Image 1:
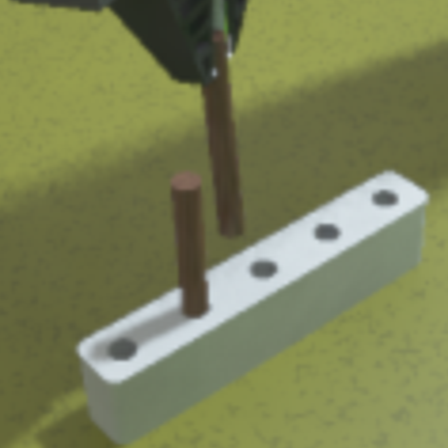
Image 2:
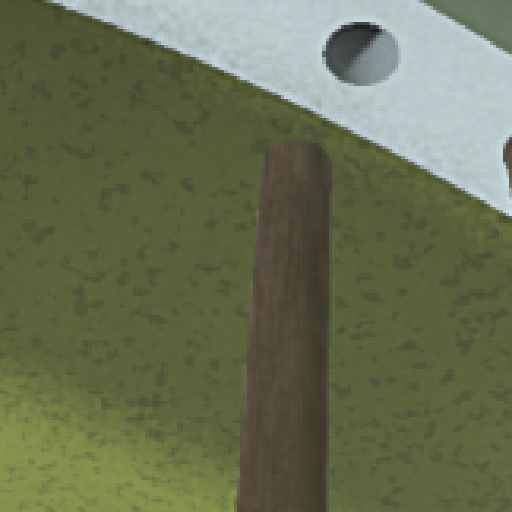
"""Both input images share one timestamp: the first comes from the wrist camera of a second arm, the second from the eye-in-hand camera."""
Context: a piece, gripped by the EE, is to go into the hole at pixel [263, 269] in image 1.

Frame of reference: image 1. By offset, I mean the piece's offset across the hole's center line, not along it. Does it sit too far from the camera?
Yes.
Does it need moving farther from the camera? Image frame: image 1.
No.
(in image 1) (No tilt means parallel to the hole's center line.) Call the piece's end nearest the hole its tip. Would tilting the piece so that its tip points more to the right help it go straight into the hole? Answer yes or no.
no
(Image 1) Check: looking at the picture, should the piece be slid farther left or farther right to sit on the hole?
Farther right
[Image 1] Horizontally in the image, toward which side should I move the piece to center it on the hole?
The right.
